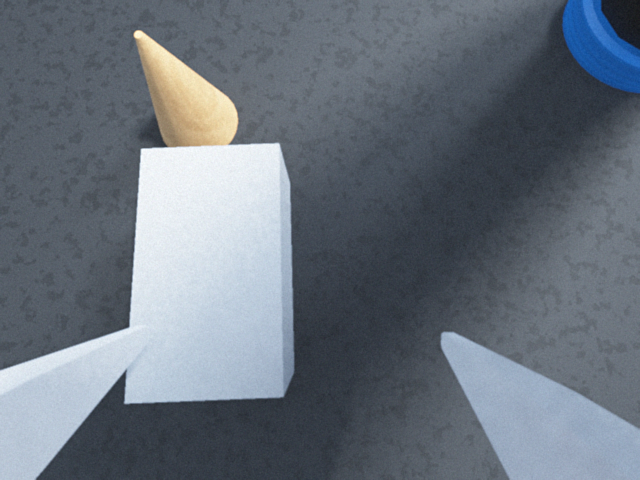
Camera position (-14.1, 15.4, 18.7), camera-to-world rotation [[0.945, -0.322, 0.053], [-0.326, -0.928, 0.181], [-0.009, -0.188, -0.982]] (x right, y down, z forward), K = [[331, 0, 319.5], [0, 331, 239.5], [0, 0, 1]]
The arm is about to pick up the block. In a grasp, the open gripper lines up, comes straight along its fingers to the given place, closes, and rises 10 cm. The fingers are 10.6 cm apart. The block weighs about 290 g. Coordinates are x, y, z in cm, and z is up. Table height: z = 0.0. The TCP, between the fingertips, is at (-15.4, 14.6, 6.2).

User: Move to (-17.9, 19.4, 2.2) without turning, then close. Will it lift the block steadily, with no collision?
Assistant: Yes.

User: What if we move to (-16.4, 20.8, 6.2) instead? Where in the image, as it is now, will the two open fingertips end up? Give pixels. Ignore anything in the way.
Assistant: (90, 188) and (356, 193)

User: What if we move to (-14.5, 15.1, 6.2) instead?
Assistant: (171, 312) and (460, 318)
